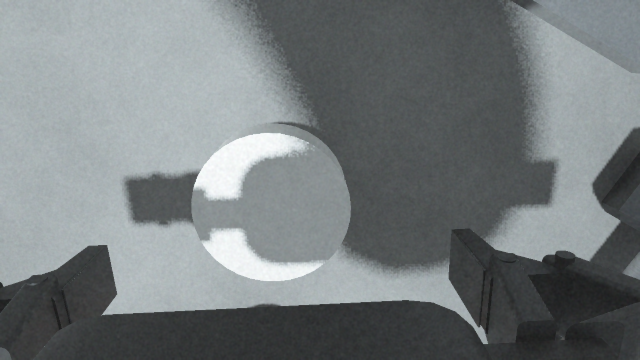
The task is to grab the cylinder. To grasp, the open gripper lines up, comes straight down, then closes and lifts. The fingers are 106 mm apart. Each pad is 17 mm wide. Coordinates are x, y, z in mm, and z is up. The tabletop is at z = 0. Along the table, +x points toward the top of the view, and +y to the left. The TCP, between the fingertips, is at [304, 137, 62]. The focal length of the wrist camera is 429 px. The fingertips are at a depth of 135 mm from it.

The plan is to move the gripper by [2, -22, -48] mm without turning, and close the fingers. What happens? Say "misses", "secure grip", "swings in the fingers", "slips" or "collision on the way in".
collision on the way in

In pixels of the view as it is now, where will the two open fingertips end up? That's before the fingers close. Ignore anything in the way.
[214, 207] and [465, 196]

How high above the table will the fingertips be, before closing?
14 mm
